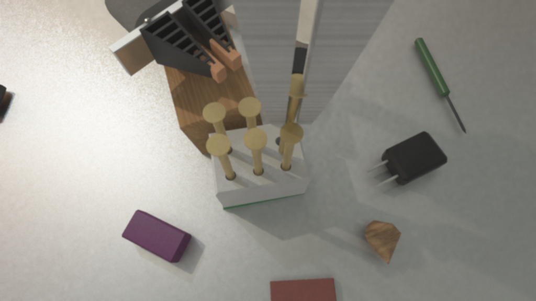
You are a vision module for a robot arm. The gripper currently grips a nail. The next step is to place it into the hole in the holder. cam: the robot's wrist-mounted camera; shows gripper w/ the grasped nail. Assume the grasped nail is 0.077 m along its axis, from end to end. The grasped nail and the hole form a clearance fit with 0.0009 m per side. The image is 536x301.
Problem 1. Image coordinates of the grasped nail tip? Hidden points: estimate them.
(281, 154)
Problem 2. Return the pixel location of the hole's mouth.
(280, 141)
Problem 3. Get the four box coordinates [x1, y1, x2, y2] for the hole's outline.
[275, 136, 285, 146]
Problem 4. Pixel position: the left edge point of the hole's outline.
(275, 140)
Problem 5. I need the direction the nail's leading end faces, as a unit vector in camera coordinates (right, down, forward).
[-0.05, 0.39, 0.92]
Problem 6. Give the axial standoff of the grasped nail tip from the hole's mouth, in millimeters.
0.2 mm
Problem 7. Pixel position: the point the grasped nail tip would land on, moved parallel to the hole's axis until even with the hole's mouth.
(281, 154)
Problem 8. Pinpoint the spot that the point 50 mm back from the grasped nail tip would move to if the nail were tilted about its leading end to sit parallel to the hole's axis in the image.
(285, 118)
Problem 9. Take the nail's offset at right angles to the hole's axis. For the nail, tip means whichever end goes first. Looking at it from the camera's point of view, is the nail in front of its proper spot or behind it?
front
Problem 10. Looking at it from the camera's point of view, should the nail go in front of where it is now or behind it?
behind
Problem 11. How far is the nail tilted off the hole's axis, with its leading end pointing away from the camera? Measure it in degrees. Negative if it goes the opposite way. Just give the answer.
-1.3
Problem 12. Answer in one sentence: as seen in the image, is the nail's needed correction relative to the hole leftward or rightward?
Its needed correction is leftward.
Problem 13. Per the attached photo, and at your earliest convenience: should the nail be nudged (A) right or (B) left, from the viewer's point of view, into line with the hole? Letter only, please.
B
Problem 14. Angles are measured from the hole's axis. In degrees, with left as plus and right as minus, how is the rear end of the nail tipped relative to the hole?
-2.6°
